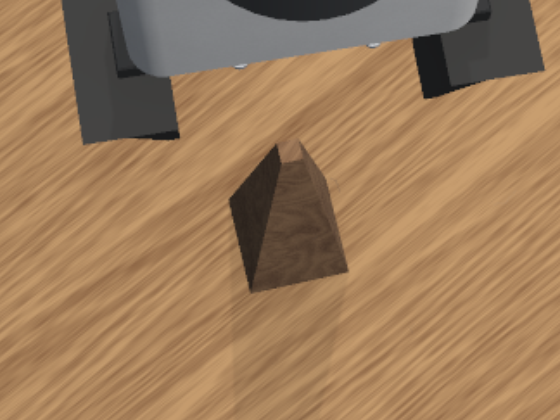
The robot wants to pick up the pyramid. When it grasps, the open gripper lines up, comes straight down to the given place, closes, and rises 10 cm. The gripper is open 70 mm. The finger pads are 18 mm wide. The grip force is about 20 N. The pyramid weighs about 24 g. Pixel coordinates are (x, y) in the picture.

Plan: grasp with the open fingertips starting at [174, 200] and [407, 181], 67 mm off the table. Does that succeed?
Yes
